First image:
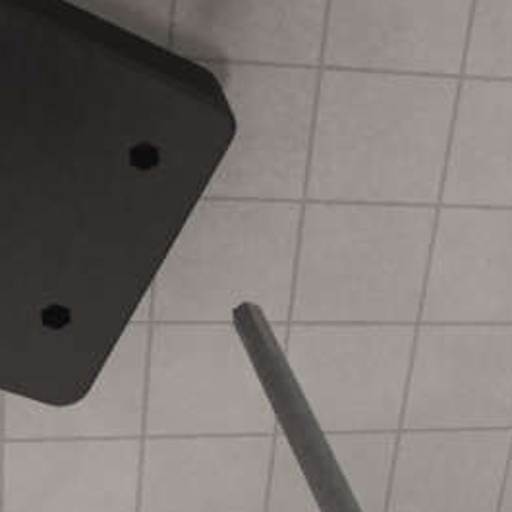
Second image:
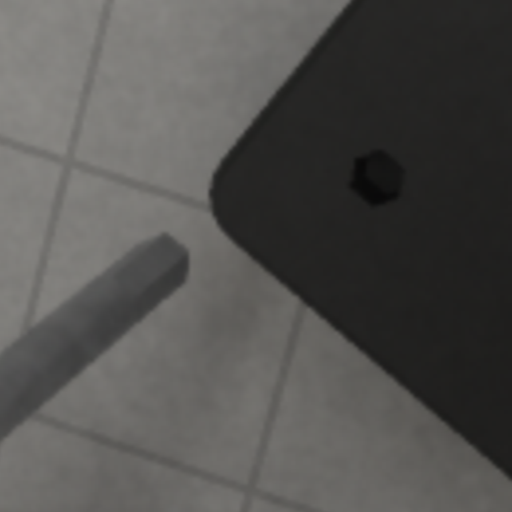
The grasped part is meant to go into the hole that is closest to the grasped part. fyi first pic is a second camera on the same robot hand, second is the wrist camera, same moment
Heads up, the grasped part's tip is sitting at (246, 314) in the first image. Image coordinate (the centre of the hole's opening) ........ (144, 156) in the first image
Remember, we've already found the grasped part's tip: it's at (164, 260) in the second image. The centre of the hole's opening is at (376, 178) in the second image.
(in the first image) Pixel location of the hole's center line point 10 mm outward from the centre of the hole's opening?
(160, 199)
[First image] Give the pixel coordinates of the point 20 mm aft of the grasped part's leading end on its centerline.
(294, 414)
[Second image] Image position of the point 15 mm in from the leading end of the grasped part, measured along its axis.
(76, 333)
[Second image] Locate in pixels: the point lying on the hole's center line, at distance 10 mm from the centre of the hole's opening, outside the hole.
(339, 211)
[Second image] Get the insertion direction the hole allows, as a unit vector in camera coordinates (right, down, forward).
[0.33, -0.26, 0.91]
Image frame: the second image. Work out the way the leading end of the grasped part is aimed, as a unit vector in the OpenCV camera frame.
[0.35, -0.30, 0.89]
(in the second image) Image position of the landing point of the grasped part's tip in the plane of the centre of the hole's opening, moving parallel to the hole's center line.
(311, 147)
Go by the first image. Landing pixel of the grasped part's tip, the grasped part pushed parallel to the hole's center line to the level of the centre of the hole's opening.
(184, 163)
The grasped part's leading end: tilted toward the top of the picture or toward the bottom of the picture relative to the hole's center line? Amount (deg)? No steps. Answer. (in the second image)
2 degrees up
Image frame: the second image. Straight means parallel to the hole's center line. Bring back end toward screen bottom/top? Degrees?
Toward screen top, 2°
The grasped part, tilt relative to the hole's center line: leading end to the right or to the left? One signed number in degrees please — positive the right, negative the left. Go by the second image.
1
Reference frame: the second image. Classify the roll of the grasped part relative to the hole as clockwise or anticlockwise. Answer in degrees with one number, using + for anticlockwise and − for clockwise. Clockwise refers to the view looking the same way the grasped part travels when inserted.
2
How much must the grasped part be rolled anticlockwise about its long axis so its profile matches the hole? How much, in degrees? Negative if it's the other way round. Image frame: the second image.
-2
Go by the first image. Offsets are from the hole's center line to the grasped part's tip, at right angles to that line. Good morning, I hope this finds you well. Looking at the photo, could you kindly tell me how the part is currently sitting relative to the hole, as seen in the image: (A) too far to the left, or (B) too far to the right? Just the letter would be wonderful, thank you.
B
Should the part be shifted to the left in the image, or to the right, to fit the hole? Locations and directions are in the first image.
It should be shifted to the left.
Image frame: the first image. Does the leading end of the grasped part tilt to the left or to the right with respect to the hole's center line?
Left
